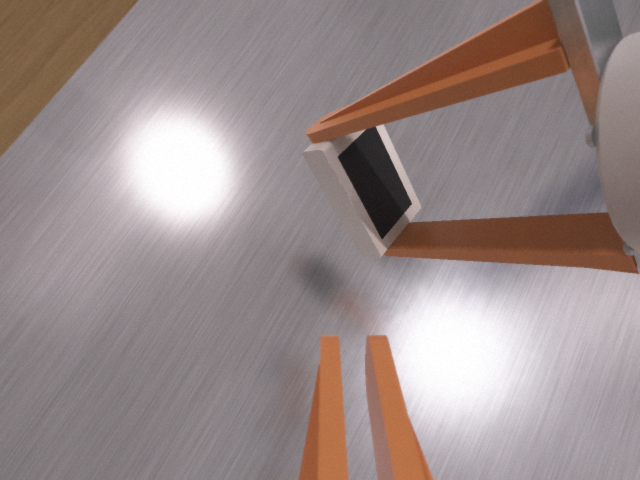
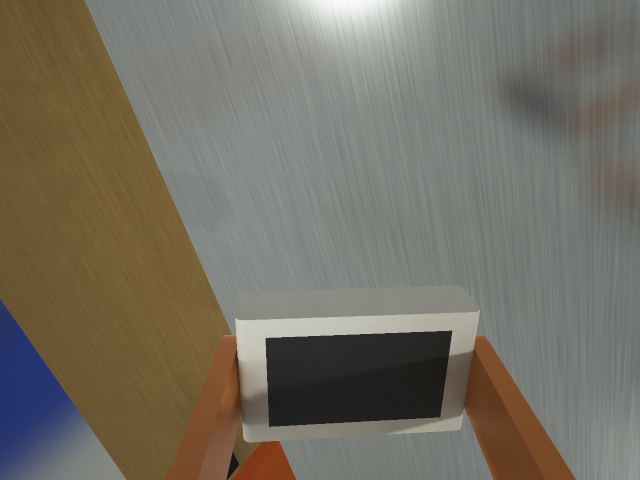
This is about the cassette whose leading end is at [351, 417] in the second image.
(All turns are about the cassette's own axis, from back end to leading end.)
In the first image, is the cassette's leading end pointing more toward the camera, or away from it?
Toward
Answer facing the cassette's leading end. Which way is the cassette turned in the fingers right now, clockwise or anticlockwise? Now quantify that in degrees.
Clockwise, 5°
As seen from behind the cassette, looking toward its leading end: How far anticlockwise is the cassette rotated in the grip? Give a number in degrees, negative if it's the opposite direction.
5
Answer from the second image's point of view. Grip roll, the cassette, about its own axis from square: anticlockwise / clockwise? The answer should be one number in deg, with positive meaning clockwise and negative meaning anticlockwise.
-5
